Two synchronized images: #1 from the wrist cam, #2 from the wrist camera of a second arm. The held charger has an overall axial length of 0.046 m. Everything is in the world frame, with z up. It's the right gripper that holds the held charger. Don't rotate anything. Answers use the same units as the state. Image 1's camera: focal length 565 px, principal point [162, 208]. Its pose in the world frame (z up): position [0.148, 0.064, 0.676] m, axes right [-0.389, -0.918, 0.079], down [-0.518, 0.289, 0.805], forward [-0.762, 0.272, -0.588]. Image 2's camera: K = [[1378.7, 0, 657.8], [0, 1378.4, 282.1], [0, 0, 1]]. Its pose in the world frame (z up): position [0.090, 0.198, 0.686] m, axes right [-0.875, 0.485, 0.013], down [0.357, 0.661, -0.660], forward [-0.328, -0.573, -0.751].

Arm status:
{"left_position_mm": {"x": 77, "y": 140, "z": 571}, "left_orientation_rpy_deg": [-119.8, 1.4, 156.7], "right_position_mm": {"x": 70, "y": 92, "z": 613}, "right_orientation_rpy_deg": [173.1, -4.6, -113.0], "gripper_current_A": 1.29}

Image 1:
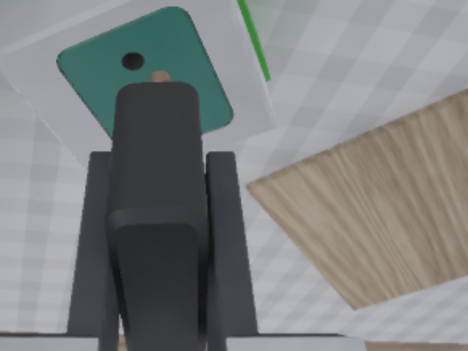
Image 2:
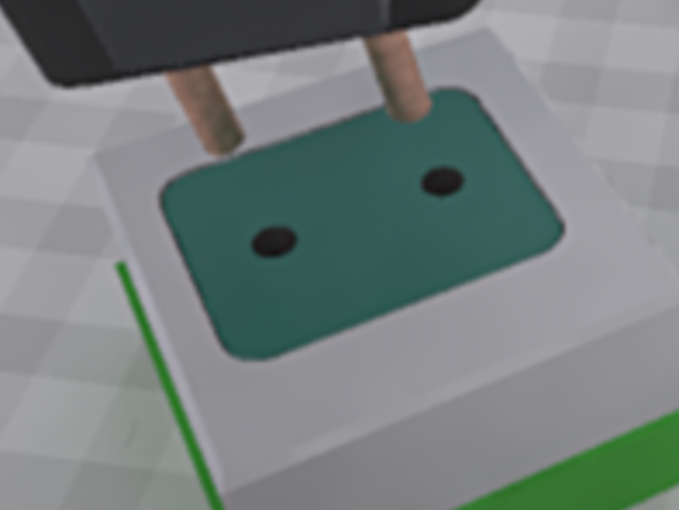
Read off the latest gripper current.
1.29 A
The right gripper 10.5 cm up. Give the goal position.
{"x": 70, "y": 92, "z": 718}
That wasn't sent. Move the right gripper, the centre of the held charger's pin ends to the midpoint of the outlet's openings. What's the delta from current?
{"x": -2, "y": 3, "z": -11}
